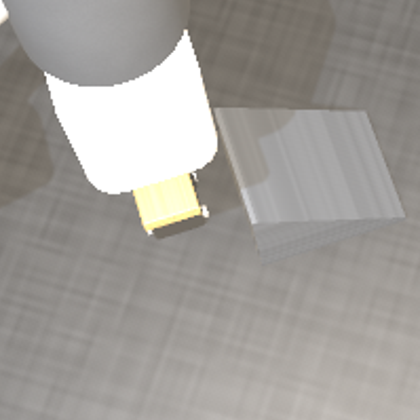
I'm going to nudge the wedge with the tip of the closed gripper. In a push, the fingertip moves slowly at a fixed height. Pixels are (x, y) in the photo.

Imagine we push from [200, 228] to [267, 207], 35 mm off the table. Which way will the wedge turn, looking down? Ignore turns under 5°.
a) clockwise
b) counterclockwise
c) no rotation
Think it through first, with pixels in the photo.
In the photo, it goes mostly right.
The center of mass is at [292, 179]. Projected to the push's height, it's at [288, 159].
The push's line passes below the center of mass.
Pushing right, below the center of mass, turns it counterclockwise.
Answer: b
